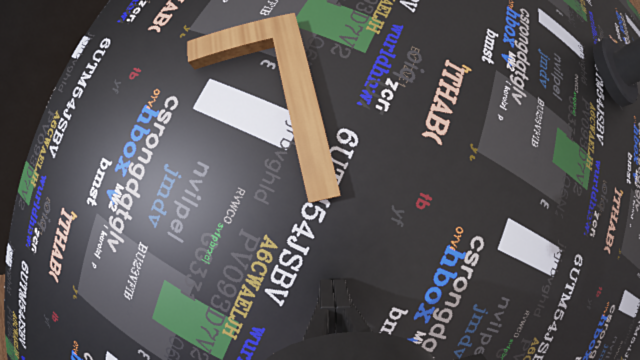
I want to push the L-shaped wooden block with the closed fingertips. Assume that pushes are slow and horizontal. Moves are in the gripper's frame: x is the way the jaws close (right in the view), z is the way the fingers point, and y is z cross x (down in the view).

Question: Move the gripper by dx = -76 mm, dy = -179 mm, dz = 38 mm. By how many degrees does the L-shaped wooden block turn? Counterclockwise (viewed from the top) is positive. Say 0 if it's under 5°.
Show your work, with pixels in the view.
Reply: The push goes from (332, 291) to (228, 30).
In the view, it goes mostly up.
The center of mass is at (275, 78).
The push's line passes left of the center of mass.
Pushing up, left of the center of mass, turns it clockwise.
Answer: -21
